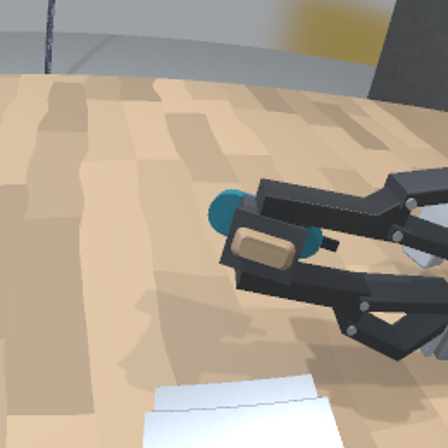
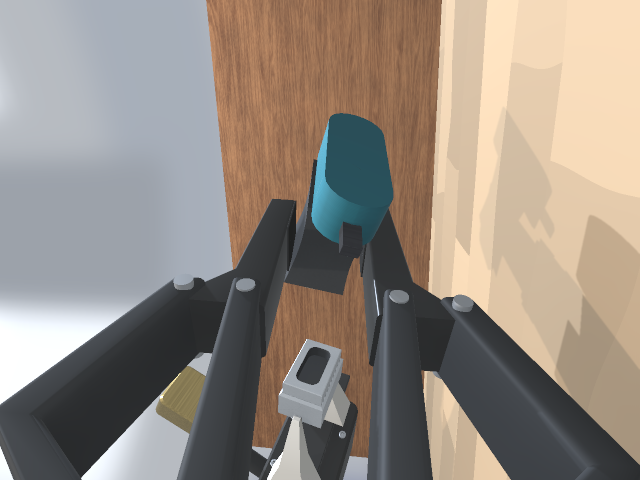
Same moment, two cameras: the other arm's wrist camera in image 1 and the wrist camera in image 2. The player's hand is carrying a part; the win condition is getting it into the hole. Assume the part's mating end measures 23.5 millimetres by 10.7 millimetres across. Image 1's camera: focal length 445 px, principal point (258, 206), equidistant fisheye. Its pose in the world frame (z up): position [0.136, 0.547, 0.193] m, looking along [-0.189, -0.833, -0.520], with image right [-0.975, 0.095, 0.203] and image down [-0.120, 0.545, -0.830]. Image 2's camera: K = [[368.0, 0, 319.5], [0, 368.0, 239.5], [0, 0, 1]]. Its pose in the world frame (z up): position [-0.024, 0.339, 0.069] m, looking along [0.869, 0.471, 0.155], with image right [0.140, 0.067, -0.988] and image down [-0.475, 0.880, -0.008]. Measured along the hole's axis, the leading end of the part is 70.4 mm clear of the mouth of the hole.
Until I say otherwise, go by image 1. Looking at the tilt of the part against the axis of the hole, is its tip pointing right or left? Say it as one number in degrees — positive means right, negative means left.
-7
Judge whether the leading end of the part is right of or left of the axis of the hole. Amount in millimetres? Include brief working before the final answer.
Tip at (262, 252), hole at (235, 410)
Gap along the axis ≈ 70.4 mm
Pushed straight in, it lands at (301, 403)
Its miss has a component of 66.0 px right
Scale that way ≈ 4.27 px/mm
Offset = 66.0 / 4.27 = 15.5 mm
=> right, 15.5 mm
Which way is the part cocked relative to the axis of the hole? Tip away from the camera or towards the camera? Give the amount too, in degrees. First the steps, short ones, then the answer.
Tip at (262, 252)
50 mm back along its center line: (265, 223)
If it were straight, that would be at (248, 196)
The difference has a component of 26.8 px away from the camera
At about 1.92 px/mm, that's 26.8 / 1.92 = 14.0 mm
Its rear end leans asin(14.0 / 50) = 16° that way, so its tip points towards the camera
=> towards, 16°
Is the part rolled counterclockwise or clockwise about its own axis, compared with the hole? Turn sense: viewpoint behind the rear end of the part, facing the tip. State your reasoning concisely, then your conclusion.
Across its tip, its midline runs from (239, 245) to (286, 259)
Matched to the hole, that would run from (238, 252) to (287, 252)
So it's rolled about 19° counterclockwise
=> counterclockwise
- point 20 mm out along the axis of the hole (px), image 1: (229, 352)
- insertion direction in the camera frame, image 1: [0.12, 0.42, -0.90]
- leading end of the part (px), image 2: (311, 272)
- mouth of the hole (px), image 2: (313, 364)
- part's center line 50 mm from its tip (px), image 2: (350, 172)
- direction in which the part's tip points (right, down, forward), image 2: [-0.27, 0.70, 0.66]
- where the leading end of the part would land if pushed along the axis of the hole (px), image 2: (303, 387)
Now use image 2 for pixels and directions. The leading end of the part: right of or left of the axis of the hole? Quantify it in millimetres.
left, 4.6 mm
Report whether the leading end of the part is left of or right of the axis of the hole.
left
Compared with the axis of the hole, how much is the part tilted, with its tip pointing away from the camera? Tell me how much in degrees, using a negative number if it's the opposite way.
13
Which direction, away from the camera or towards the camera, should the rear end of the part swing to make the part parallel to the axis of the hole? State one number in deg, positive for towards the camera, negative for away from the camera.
-13
